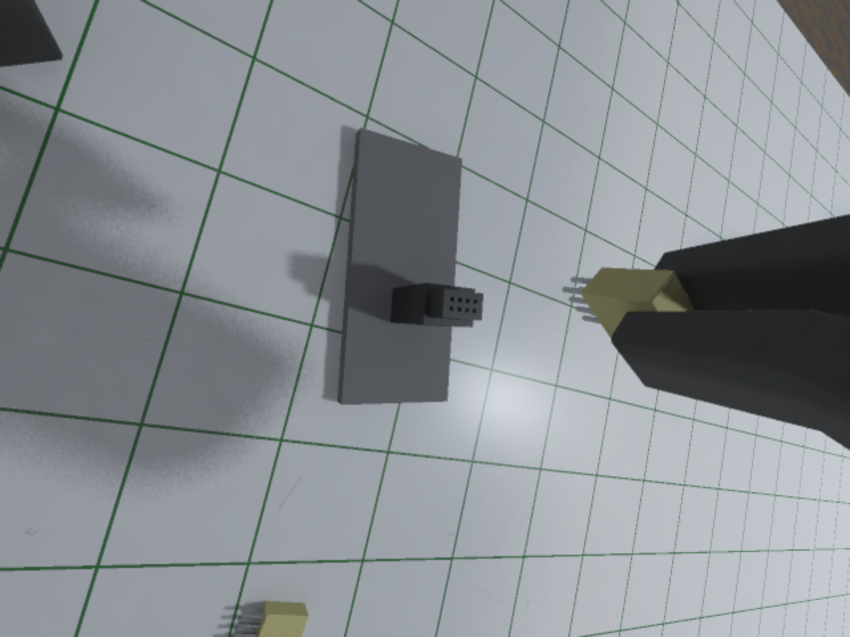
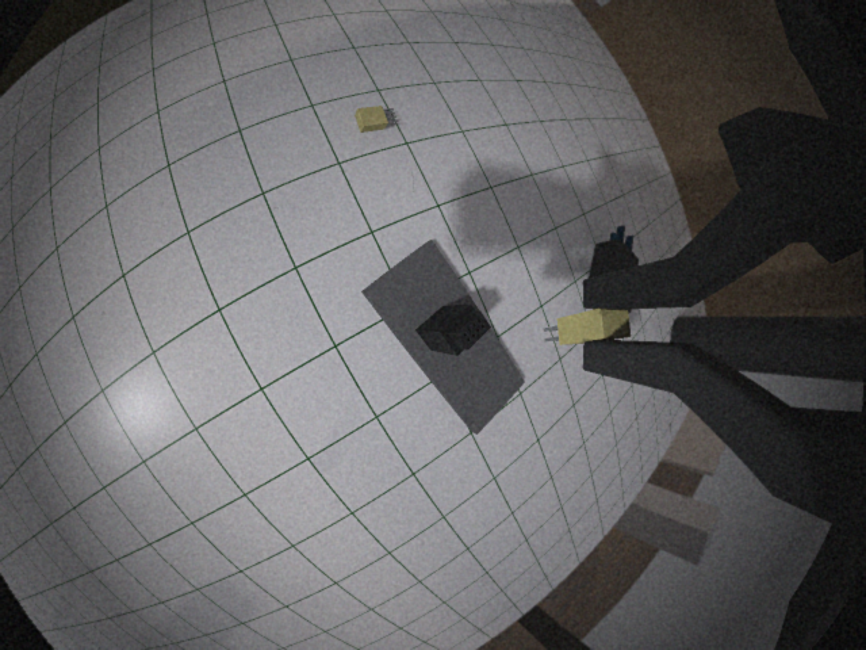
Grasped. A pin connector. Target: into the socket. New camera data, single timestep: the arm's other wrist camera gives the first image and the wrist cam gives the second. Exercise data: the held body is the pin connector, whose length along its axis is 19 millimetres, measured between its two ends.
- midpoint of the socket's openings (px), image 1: (463, 305)
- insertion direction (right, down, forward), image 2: [-0.42, -0.02, 0.91]
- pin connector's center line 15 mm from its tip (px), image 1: (651, 309)
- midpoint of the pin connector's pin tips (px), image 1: (577, 299)
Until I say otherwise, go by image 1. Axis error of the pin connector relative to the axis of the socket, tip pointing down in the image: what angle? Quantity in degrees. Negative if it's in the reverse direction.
-8.6
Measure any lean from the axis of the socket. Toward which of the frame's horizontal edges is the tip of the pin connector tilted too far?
Toward the top edge
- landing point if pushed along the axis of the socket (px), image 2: (474, 330)
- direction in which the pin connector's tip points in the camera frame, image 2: [-0.37, 0.15, 0.92]
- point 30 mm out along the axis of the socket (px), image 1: (542, 300)
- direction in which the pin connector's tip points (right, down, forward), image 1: [-0.39, -0.16, 0.91]
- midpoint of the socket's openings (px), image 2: (474, 330)
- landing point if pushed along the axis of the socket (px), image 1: (463, 305)
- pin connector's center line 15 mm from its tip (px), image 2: (601, 326)
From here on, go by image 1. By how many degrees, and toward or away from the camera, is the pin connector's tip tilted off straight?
4.8 degrees, away from the camera.
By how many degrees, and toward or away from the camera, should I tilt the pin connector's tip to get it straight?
4.8 degrees, toward the camera.
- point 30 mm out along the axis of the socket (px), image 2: (531, 333)
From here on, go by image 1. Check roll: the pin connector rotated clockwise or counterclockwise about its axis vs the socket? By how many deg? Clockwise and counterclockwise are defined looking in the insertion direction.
clockwise, 39.0°
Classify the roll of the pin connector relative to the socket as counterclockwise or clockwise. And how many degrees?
clockwise, 39.0°
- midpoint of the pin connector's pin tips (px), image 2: (556, 334)
